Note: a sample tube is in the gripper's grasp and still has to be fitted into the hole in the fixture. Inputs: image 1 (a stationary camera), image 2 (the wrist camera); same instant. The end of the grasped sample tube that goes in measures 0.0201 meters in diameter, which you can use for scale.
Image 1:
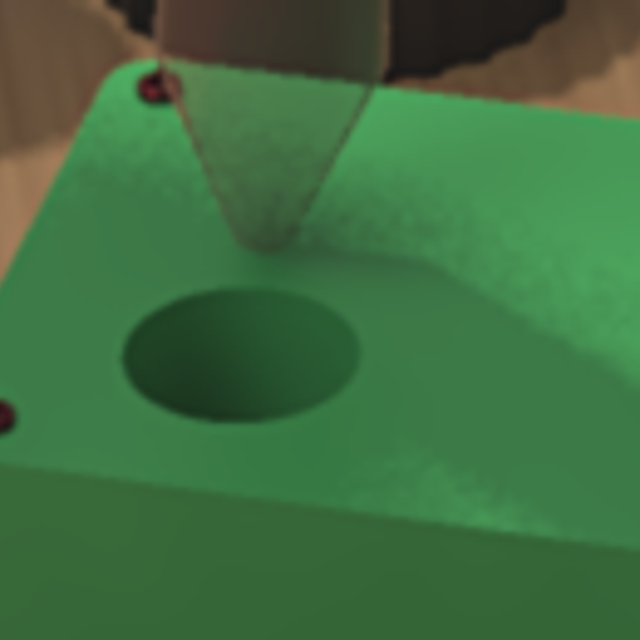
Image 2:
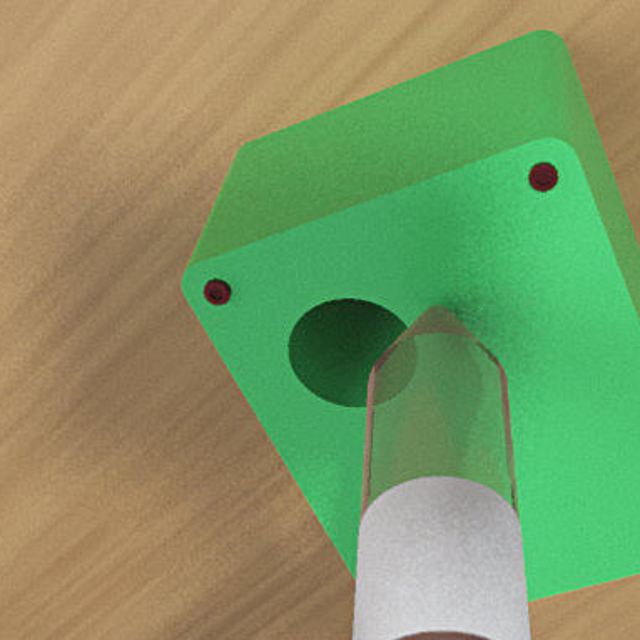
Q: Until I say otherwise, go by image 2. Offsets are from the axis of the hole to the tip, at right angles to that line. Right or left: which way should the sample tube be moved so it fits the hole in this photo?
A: left
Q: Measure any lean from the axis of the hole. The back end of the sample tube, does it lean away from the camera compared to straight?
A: Yes
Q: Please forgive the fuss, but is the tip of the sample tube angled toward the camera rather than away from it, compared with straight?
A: Yes
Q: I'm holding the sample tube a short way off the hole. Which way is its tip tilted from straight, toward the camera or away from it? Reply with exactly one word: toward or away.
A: toward
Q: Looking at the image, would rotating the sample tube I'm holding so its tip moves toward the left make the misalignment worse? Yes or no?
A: Yes
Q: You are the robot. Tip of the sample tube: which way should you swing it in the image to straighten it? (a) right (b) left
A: a
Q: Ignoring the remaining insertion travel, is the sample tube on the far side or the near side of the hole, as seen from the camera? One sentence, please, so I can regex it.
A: It is on the near side.
